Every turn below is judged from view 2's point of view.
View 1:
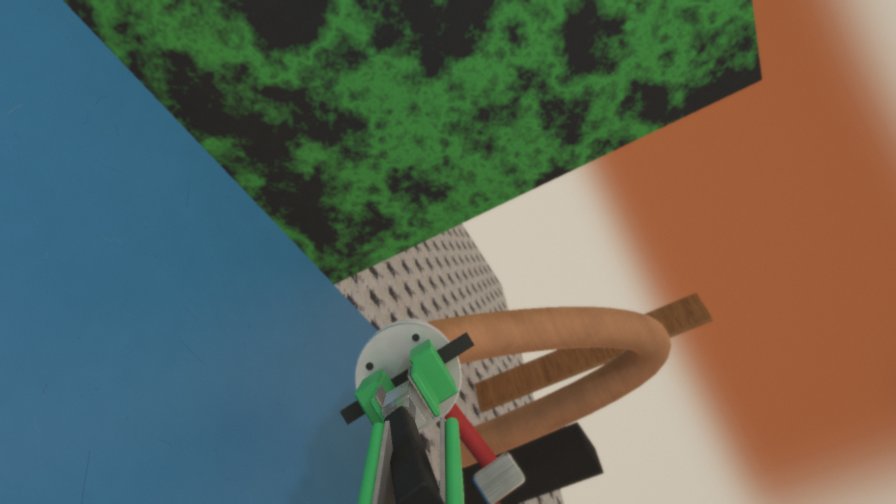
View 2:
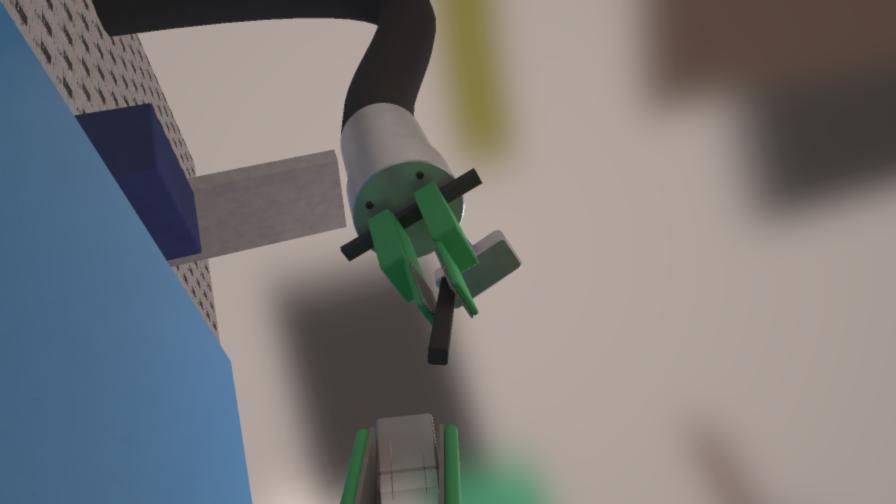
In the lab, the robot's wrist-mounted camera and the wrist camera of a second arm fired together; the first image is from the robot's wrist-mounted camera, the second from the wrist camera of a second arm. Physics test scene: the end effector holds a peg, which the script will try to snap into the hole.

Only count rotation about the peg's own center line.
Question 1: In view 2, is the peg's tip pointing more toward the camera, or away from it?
Toward
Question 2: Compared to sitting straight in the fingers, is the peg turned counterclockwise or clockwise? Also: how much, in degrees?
Clockwise, 31.8°
